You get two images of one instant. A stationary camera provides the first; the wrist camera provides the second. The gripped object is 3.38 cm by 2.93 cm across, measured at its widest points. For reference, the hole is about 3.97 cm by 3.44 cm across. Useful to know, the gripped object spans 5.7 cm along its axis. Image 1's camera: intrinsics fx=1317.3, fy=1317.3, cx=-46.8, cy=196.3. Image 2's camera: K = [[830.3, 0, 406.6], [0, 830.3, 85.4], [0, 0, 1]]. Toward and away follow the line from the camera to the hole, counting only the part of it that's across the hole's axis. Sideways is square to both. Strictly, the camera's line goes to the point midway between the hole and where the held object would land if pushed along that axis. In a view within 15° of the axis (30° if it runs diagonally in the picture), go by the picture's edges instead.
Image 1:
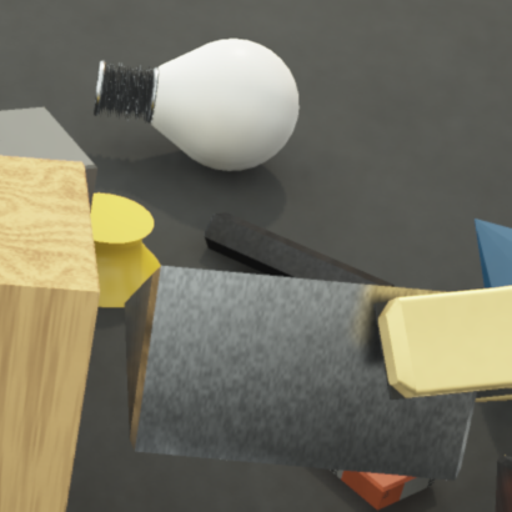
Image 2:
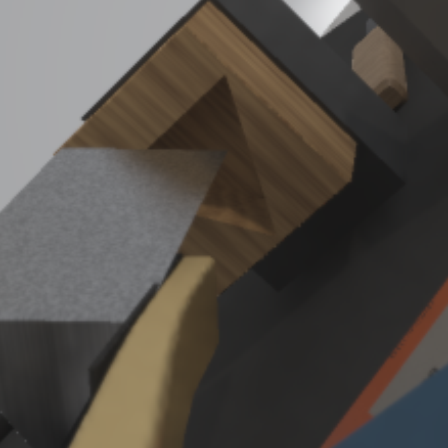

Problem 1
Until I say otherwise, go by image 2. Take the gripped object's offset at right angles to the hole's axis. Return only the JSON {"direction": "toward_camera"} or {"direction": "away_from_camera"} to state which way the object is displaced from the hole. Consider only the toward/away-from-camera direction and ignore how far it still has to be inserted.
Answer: {"direction": "away_from_camera"}
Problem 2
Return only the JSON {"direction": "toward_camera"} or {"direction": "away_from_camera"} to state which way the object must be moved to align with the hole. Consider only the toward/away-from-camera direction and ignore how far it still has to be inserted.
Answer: {"direction": "toward_camera"}
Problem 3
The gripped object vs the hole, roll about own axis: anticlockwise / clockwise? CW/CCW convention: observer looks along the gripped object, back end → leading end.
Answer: Clockwise
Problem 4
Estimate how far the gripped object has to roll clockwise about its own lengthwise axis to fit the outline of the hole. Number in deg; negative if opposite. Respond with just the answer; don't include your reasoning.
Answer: -44
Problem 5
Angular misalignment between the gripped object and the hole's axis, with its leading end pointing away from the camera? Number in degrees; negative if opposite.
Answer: -1
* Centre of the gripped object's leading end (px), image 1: (135, 338)
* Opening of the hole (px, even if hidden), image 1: (74, 337)
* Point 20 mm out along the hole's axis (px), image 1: (184, 345)
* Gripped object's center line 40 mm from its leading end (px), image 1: (361, 358)
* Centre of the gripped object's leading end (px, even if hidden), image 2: (150, 190)
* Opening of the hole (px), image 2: (202, 169)
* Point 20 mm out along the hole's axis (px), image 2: (178, 211)
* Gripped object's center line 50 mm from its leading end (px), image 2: (53, 339)
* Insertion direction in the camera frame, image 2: [0.00, -0.32, 0.95]
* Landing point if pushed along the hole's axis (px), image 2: (163, 170)
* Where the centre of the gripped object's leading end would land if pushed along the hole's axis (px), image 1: (80, 333)
